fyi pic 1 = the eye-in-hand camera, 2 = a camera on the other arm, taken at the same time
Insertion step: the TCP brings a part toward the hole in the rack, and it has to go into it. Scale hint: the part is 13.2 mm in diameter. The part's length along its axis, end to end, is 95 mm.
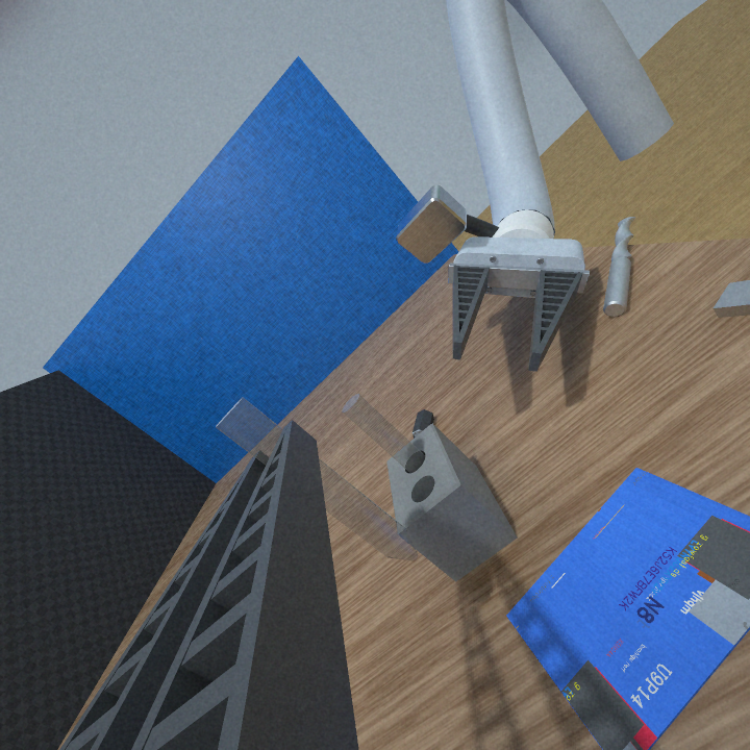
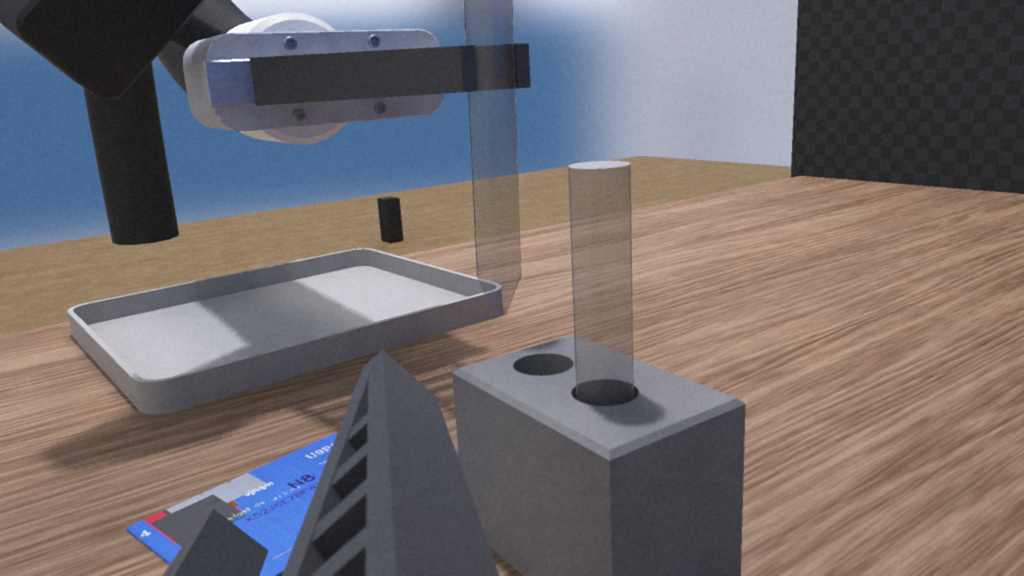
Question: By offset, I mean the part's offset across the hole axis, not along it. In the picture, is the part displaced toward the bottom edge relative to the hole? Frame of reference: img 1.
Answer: Yes

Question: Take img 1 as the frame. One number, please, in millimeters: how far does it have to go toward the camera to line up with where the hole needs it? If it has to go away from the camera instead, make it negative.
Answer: -27.7 mm

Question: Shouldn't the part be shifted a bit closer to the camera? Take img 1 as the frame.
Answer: No
